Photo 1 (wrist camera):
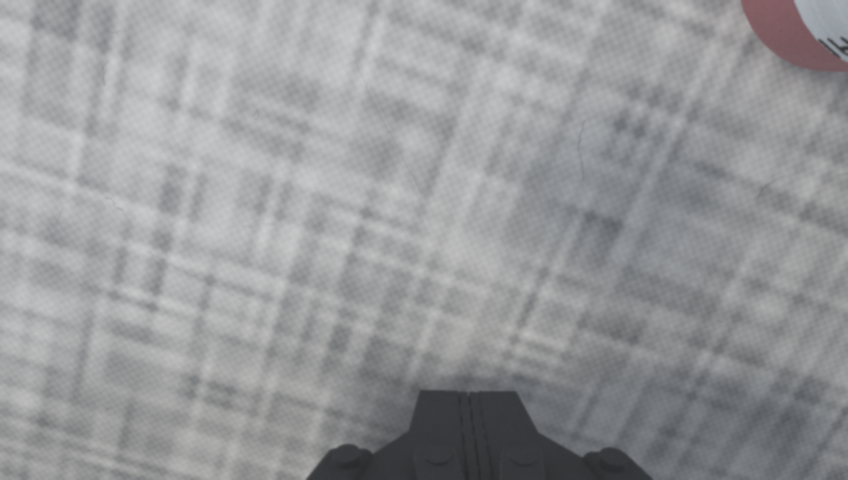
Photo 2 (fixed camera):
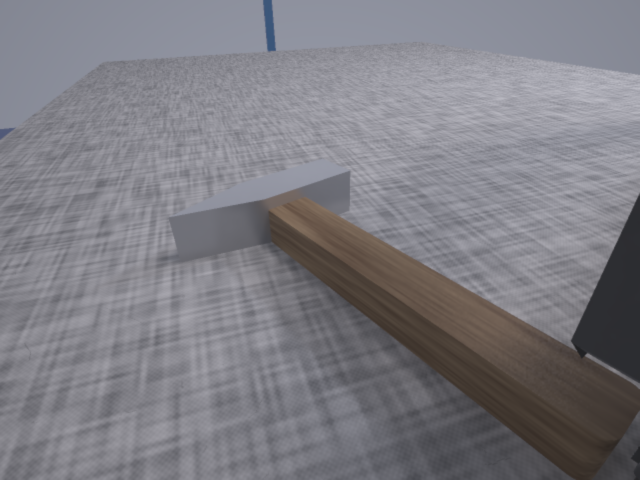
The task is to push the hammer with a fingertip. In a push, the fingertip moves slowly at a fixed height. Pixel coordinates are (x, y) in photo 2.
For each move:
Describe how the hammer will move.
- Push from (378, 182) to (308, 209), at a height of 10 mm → It slides along with almost no turn.
